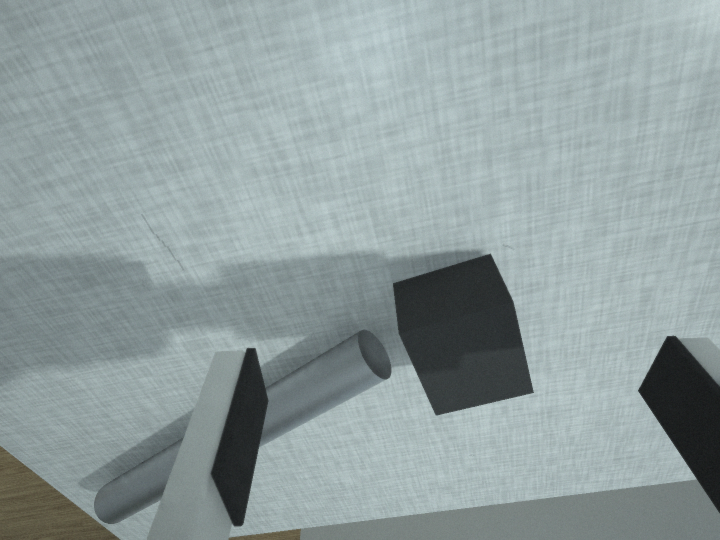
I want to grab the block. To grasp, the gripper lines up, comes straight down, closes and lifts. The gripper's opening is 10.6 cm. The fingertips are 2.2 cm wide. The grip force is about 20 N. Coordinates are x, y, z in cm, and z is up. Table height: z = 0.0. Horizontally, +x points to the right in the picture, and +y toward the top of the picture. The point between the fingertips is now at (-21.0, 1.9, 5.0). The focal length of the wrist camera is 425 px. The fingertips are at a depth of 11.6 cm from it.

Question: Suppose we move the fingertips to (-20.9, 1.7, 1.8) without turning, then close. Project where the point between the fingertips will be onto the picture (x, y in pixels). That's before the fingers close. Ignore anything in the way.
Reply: (439, 300)

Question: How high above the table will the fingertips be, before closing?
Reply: 1.8 cm

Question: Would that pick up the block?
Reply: Yes.

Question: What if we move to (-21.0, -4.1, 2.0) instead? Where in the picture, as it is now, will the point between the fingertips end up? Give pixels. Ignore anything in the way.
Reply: (423, 412)

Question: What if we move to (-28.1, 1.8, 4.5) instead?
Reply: (201, 359)

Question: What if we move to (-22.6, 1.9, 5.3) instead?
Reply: (398, 380)

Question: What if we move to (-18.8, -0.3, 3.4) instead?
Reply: (504, 376)
